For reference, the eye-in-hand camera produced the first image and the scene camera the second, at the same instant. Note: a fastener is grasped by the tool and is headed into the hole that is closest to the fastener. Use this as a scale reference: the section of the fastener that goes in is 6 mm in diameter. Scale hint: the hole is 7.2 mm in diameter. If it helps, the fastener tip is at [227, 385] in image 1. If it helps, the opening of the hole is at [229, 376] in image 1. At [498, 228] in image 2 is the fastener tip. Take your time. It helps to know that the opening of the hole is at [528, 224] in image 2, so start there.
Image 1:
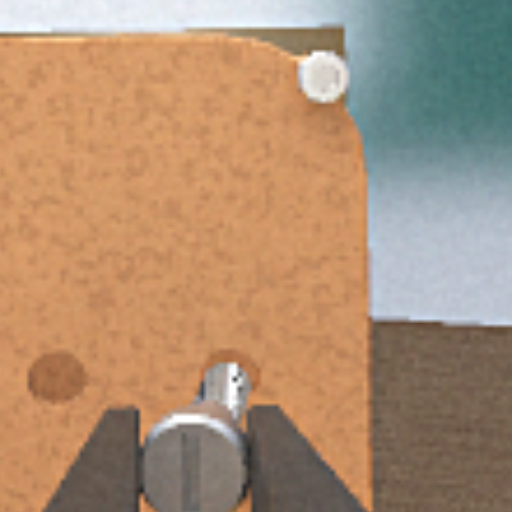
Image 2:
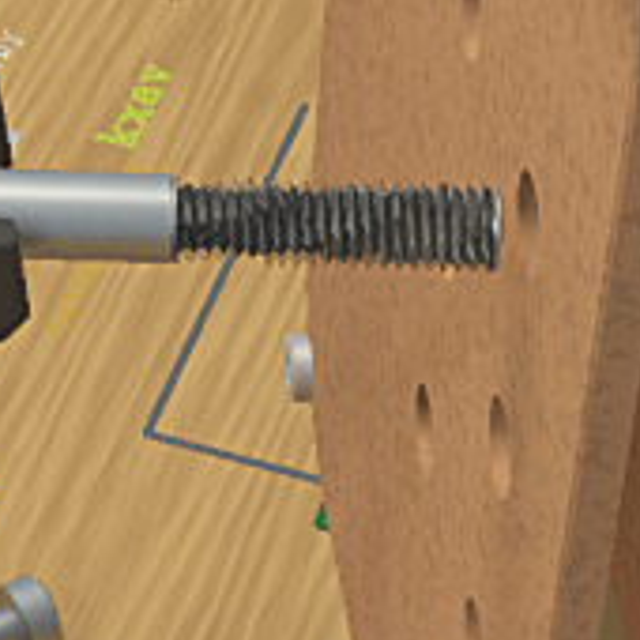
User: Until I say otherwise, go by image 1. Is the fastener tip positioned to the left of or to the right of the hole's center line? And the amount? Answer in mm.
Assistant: 0.4 mm left

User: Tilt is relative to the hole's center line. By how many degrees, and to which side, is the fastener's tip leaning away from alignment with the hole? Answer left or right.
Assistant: 8 degrees, right

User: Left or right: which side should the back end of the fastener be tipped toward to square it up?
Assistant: Right
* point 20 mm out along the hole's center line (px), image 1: [238, 415]
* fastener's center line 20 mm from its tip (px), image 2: [190, 219]
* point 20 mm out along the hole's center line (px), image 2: [223, 244]
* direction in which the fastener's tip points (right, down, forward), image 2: [0.99, 0.04, 0.10]
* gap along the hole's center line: 1.9 mm
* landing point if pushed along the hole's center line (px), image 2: [526, 226]
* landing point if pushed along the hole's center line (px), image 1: [226, 381]
